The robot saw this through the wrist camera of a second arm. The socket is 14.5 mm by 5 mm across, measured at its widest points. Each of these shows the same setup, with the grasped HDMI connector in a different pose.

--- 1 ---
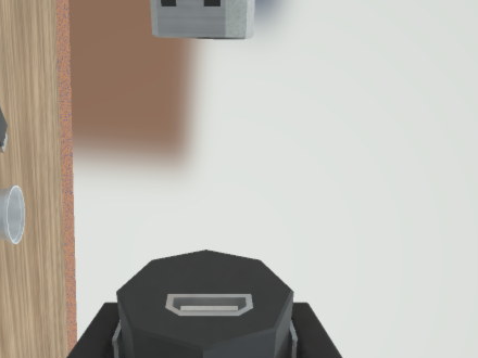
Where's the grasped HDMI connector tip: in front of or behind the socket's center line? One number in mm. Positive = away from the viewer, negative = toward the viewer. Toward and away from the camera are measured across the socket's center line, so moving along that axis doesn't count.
-3.4
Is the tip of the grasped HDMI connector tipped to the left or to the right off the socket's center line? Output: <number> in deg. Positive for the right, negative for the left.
+0.1
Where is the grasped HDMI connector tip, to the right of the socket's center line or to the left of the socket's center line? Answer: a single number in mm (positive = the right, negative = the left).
-1.3
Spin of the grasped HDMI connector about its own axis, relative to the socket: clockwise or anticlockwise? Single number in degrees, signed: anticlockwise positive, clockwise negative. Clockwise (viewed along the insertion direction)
-25.3
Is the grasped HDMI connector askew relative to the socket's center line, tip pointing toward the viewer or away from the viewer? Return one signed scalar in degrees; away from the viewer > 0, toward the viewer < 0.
+2.3
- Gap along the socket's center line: 46.1 mm

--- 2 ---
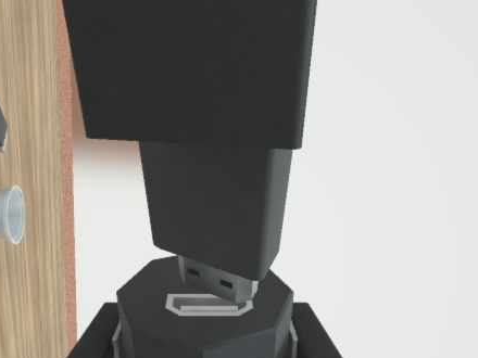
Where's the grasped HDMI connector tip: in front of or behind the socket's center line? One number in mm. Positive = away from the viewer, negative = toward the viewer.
-4.4
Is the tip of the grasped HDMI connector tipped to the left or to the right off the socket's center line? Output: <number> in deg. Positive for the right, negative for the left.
+0.5
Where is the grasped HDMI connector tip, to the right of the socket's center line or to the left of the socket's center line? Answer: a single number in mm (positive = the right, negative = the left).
+1.2
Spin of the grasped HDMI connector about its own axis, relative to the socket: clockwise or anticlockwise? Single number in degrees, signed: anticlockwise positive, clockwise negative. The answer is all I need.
-26.5
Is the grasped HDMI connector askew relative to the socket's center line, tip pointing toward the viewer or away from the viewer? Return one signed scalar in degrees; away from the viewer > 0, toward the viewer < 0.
+15.1
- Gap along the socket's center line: 7.1 mm

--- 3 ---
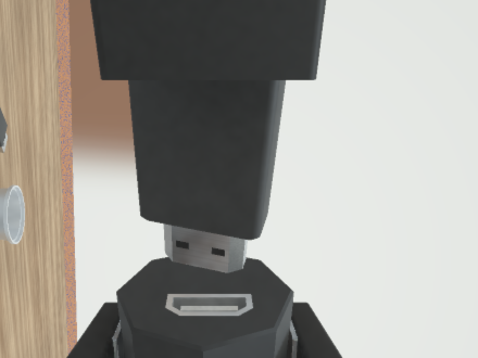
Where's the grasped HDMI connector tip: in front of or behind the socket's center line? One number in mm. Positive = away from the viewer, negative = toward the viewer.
-3.3
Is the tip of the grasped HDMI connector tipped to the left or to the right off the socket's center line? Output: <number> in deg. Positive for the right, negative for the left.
-1.7
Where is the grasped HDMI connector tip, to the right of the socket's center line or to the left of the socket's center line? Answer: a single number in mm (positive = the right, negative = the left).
-1.0
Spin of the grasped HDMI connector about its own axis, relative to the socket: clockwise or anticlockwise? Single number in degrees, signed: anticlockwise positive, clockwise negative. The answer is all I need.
-15.8
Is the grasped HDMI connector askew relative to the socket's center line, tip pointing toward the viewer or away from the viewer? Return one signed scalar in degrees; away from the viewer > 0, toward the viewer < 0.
+9.9
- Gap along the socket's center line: 11.7 mm

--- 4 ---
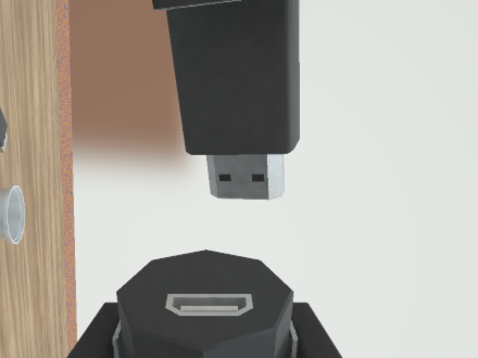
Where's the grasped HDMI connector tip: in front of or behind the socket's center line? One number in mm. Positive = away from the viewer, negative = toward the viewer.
+8.7
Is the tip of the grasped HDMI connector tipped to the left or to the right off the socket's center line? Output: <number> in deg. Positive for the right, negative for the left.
+6.0
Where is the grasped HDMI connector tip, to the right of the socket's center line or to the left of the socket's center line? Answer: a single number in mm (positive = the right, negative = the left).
+6.7
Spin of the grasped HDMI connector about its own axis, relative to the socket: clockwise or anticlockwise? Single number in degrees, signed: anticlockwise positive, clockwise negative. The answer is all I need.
-18.6
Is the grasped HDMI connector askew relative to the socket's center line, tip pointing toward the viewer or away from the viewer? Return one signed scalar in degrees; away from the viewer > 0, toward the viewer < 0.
+1.2
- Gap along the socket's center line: 19.4 mm

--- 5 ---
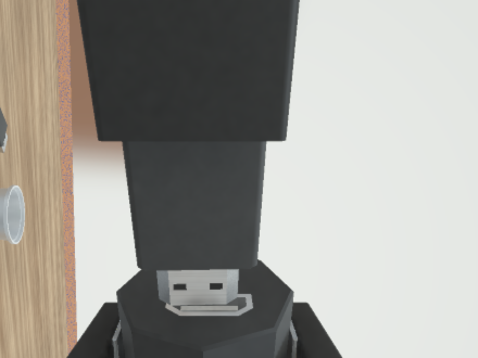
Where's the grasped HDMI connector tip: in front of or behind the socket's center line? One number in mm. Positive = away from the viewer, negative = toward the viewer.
-4.3
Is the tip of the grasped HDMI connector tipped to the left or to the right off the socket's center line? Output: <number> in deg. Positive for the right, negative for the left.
0.0
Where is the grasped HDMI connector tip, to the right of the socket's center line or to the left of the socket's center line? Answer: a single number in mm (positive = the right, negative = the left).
-2.0
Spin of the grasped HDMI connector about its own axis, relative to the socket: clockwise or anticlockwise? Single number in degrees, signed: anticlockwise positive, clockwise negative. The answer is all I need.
+2.1
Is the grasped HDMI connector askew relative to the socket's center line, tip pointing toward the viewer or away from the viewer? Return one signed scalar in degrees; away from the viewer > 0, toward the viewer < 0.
+5.6
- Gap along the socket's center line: 4.6 mm

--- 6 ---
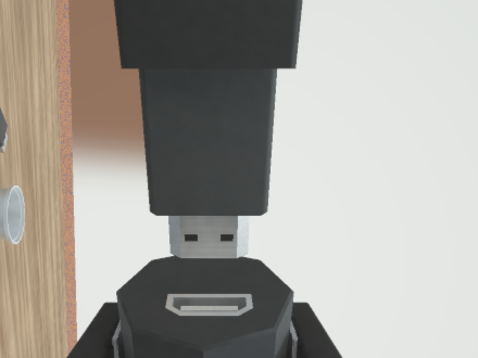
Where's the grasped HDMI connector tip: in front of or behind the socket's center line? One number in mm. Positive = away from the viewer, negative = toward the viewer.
0.0
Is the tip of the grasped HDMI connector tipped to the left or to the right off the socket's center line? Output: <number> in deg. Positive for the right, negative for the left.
0.0
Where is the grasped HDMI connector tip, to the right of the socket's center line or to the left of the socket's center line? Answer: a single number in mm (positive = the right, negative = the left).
0.0
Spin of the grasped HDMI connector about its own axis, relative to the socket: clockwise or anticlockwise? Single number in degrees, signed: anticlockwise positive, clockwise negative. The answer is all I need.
0.0
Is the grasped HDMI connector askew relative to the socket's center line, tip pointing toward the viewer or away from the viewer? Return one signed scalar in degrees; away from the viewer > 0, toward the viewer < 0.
0.0
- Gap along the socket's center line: 11.3 mm

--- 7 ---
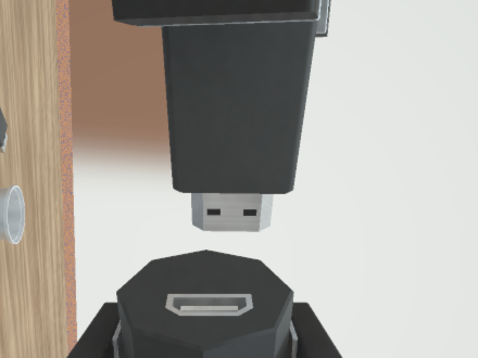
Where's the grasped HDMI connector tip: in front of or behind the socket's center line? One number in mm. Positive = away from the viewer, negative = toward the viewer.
+2.2
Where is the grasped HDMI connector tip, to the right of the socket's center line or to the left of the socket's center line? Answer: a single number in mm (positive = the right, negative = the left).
+3.9
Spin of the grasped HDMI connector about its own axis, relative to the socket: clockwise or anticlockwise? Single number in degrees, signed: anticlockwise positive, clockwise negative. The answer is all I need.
-1.4
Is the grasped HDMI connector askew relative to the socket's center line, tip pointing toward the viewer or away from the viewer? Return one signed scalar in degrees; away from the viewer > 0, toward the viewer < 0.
+11.4
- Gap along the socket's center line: 16.0 mm

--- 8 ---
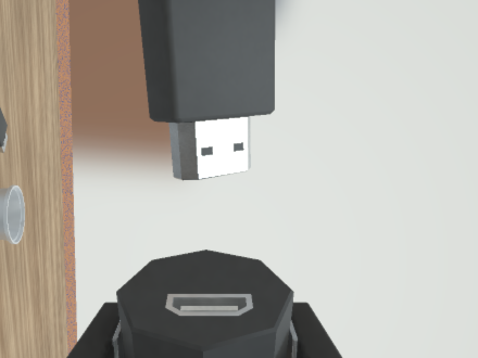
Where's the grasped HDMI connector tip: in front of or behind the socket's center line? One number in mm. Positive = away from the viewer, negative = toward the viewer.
+1.4
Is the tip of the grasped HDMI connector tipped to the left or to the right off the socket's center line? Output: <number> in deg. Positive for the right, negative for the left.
+2.8
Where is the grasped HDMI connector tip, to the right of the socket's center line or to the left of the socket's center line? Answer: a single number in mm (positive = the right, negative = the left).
+1.3
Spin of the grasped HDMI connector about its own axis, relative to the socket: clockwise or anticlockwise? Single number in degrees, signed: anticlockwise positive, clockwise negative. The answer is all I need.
+34.0
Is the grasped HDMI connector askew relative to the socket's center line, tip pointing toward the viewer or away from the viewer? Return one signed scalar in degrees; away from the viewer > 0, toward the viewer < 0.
-7.1
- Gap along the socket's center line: 25.7 mm
